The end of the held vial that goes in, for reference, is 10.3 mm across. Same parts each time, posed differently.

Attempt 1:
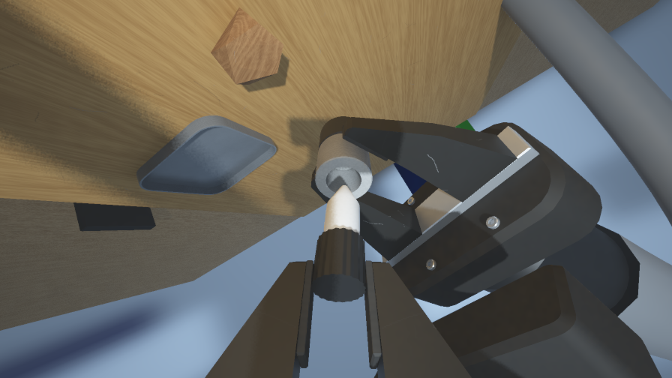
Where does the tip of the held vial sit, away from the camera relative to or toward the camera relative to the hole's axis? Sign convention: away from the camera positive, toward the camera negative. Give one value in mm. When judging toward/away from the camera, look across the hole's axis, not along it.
-4.9
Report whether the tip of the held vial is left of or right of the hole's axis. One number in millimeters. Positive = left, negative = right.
-0.2
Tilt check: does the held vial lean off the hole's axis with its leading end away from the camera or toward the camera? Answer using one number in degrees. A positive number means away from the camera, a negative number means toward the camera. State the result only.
0
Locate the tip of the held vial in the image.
x=344, y=188
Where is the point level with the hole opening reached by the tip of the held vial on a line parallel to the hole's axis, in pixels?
x=344, y=170
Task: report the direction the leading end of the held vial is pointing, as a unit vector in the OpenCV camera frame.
[0.06, -0.65, 0.76]

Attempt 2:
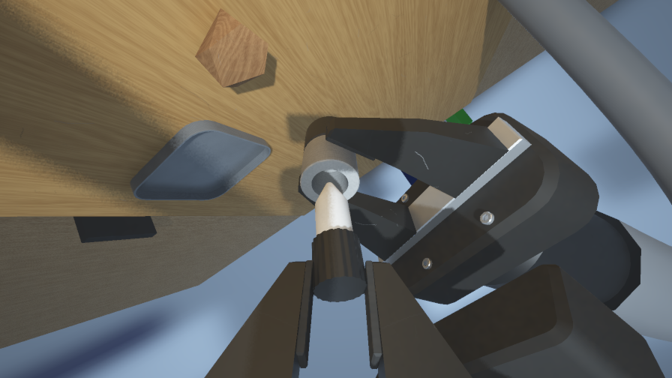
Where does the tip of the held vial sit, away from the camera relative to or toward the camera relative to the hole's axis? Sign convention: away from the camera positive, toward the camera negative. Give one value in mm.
-5.0
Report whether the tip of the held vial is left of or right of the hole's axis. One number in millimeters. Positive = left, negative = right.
0.2
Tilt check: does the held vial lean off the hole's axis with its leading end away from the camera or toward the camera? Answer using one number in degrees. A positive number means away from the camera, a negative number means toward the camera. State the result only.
-2
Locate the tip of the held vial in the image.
x=329, y=185
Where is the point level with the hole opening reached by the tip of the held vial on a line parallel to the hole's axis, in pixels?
x=329, y=173
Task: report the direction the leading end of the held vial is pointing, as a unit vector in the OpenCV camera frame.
[-0.09, -0.68, 0.72]

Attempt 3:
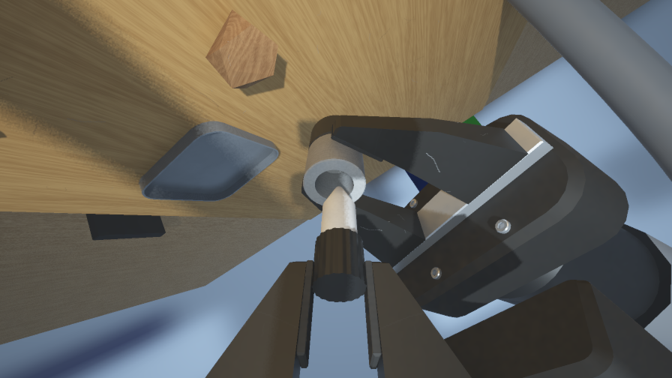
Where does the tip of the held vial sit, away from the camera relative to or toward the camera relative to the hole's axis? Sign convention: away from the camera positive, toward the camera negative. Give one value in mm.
0.1
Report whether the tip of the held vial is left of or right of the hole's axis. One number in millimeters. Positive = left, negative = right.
-1.6
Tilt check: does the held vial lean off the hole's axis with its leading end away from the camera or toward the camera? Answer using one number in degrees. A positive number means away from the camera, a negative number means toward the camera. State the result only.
1
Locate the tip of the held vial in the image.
x=338, y=189
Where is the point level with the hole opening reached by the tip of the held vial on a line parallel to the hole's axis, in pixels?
x=339, y=186
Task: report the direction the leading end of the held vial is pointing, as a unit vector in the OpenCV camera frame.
[0.01, -0.63, 0.77]

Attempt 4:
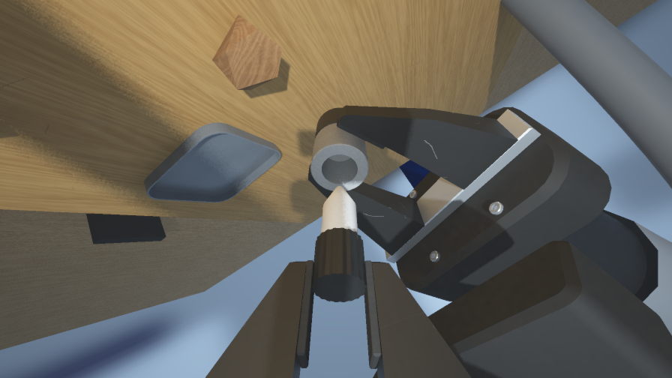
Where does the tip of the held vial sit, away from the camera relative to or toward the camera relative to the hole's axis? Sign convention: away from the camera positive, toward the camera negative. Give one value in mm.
0.0
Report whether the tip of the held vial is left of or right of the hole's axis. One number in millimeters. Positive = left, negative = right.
-0.1
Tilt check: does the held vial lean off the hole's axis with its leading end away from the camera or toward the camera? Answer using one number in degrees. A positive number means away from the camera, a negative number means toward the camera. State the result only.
0
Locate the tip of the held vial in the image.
x=339, y=188
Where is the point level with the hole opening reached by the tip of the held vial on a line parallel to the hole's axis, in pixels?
x=339, y=169
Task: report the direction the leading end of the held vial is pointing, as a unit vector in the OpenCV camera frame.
[0.01, -0.64, 0.77]

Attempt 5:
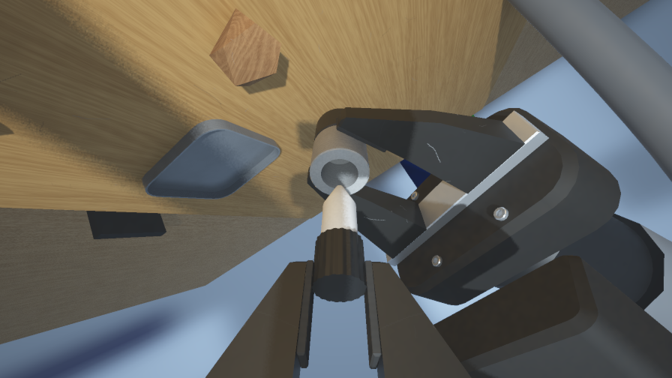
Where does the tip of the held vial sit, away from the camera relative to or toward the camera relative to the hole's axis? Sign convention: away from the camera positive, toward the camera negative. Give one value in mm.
0.0
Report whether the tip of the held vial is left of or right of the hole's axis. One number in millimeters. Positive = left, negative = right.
0.0
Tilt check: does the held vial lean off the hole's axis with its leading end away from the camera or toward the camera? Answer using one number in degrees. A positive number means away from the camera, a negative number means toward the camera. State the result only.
0
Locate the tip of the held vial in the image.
x=339, y=188
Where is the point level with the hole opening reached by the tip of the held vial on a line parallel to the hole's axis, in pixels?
x=339, y=174
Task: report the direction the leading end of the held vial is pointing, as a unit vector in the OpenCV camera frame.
[0.01, -0.65, 0.76]

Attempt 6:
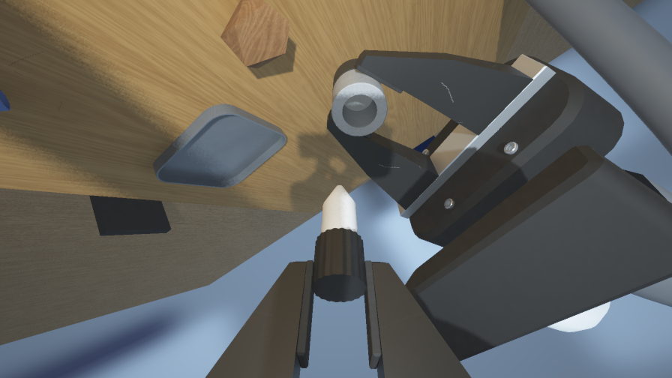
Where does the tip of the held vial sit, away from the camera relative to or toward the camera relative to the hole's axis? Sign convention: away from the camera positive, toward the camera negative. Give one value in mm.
13.6
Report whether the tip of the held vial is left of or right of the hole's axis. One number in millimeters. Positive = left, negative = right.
8.7
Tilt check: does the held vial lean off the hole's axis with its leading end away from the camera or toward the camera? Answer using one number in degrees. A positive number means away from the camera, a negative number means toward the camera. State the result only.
0
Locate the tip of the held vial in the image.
x=339, y=188
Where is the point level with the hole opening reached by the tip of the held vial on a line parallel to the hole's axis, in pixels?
x=339, y=144
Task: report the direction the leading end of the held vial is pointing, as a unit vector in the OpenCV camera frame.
[0.01, -0.65, 0.76]

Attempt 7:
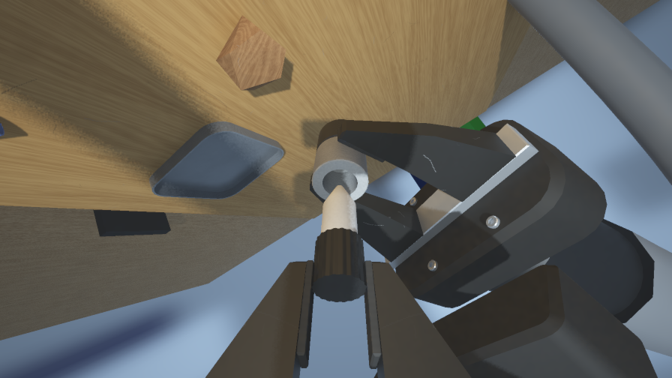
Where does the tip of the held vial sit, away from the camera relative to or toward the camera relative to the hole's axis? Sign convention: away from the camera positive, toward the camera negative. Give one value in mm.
-6.1
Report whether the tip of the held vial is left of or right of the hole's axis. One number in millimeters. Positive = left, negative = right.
0.1
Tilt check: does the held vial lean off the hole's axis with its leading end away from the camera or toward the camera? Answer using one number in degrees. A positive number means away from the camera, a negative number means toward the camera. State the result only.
0
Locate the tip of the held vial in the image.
x=339, y=188
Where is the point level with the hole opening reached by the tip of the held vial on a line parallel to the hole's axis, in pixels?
x=340, y=170
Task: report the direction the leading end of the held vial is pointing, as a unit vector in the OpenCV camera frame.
[0.01, -0.65, 0.76]

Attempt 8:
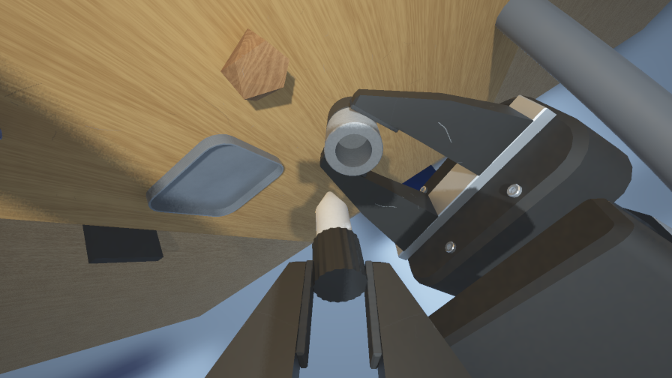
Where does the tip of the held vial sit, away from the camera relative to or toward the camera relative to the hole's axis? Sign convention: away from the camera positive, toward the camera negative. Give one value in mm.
9.6
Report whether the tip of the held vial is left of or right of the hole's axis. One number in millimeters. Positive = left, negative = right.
8.7
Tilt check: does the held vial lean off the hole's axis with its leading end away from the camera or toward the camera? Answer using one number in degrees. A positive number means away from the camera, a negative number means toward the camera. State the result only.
0
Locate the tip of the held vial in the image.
x=329, y=194
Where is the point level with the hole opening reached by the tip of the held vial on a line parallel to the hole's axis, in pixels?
x=330, y=174
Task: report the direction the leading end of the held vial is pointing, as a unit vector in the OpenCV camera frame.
[-0.09, -0.57, 0.82]
